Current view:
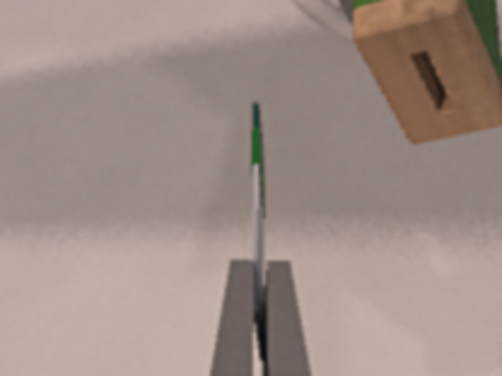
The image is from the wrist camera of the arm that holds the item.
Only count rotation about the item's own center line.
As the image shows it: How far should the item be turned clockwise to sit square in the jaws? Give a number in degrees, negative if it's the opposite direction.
+6
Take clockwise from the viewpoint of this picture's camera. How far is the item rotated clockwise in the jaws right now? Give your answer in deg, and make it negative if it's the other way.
-6
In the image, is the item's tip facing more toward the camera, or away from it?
away
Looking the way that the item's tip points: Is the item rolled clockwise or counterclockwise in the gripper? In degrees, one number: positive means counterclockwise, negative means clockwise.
+6
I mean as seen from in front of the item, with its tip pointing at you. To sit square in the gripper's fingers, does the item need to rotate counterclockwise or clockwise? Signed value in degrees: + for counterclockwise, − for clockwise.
+6
